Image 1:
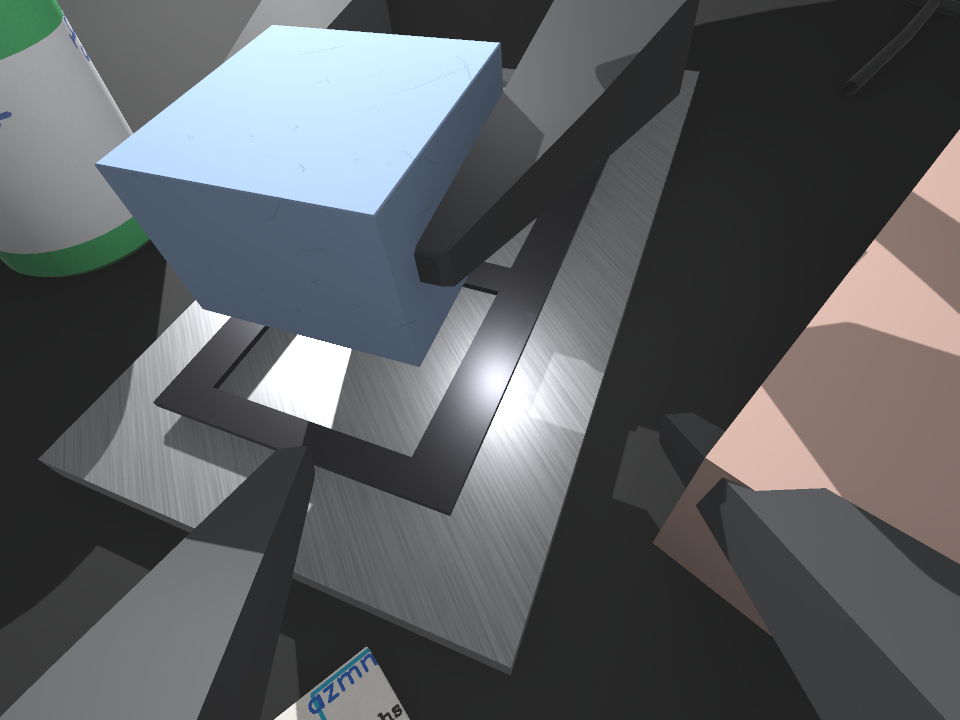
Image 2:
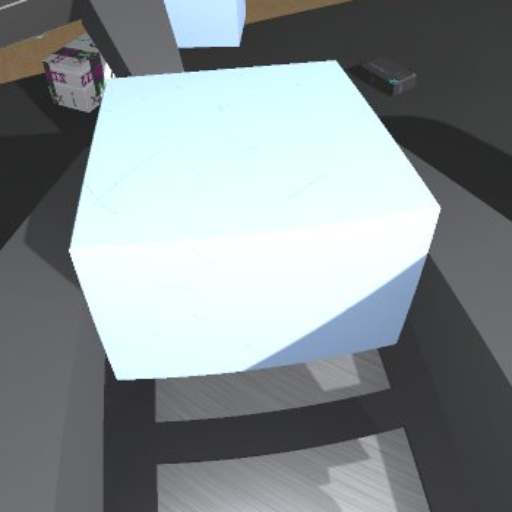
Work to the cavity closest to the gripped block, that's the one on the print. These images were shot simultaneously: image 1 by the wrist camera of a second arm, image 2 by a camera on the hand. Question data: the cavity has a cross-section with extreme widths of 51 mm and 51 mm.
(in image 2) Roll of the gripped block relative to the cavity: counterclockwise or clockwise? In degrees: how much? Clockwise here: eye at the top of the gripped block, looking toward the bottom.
1° counterclockwise

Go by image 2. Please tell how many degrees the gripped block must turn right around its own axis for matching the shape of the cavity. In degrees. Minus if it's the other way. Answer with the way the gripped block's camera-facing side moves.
-1

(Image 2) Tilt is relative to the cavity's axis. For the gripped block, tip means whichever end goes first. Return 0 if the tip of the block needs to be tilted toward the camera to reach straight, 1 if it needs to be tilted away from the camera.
1

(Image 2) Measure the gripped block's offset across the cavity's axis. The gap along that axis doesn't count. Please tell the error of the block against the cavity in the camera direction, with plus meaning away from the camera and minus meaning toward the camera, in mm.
-4 mm

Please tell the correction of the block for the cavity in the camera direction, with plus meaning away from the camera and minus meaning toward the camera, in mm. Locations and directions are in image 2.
+4 mm

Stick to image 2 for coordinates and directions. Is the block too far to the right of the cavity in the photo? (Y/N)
N
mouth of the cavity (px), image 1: [364, 336]
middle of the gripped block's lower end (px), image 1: [364, 252]
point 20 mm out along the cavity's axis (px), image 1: [344, 275]
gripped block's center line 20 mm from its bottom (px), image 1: [335, 168]
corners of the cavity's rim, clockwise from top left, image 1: [329, 249], [498, 291], [411, 457], [212, 387]
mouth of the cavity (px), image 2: [260, 316]
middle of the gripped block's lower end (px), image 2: [242, 268]
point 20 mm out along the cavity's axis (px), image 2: [258, 265]
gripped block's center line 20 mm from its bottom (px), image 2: [240, 192]
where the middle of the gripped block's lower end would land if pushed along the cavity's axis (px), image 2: [246, 331]
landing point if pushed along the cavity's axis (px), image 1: [385, 329]

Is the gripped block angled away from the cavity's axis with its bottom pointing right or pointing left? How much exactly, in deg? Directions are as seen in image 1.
3° right

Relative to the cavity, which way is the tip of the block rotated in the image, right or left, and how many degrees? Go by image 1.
Right, 3 degrees
